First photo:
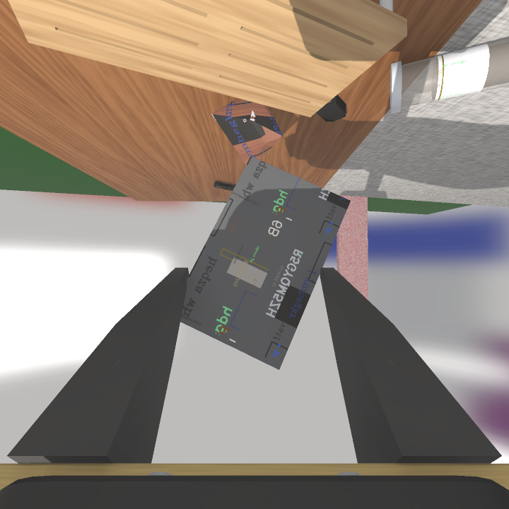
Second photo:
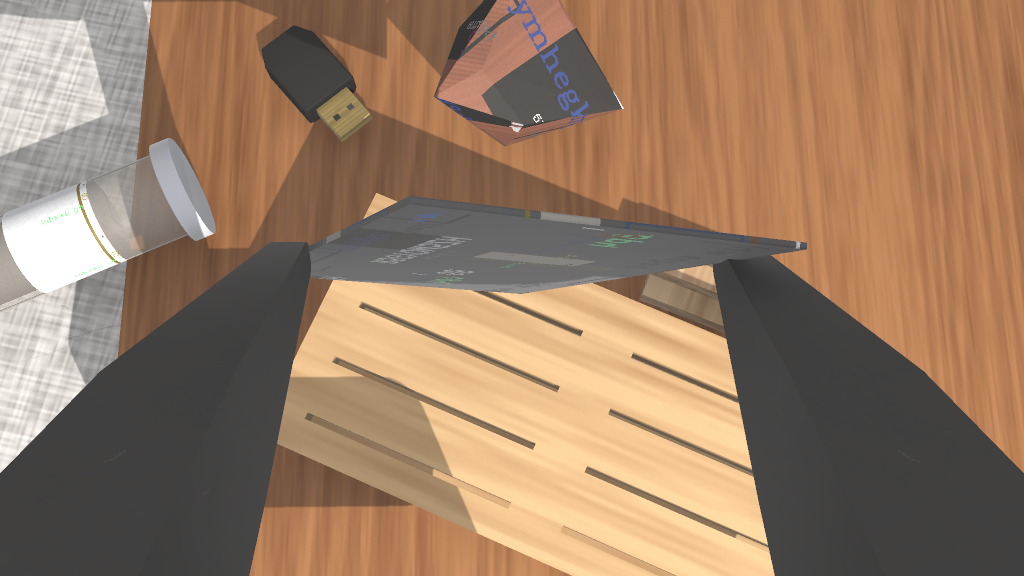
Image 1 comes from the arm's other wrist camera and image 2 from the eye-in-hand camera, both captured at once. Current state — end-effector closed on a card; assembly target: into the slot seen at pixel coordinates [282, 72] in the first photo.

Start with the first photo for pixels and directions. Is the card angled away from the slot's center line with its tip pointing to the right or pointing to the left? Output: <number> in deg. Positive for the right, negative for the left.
23
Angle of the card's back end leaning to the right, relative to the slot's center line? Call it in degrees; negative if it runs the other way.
-23
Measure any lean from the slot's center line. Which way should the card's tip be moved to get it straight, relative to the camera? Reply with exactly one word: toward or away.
toward
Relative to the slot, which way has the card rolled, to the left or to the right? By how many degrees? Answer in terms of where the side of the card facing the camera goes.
23° left
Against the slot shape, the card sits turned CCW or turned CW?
CCW
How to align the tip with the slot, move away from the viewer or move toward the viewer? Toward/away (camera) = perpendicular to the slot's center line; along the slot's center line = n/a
toward
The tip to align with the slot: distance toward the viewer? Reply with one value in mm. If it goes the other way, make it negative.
4.6
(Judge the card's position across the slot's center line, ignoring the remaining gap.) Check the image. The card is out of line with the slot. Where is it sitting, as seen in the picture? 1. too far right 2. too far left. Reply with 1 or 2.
1
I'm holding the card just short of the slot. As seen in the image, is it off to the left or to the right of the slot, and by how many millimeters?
To the right, 9.1 mm
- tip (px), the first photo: (300, 178)
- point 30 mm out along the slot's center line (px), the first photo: (281, 132)
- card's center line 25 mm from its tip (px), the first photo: (279, 222)
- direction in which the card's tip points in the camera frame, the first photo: [0.42, -0.89, 0.19]
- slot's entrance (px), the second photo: (458, 346)
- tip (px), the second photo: (398, 282)
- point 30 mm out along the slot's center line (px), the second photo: (452, 321)
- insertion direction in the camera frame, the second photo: [-0.01, 0.24, 0.97]
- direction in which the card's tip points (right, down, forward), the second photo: [-0.42, 0.07, 0.90]
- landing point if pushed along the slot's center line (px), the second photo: (420, 332)
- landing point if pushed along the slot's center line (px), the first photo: (300, 77)
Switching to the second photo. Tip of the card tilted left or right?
Left
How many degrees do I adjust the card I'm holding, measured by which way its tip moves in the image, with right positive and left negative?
25°
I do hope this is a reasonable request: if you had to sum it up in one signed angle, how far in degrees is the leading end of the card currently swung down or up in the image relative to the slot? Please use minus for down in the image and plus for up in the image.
+8°
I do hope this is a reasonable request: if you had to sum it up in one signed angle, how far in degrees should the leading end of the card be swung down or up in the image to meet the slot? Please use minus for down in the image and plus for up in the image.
-8°
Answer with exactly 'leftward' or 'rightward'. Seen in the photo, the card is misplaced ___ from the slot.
leftward
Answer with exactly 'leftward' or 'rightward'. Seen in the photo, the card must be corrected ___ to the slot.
rightward
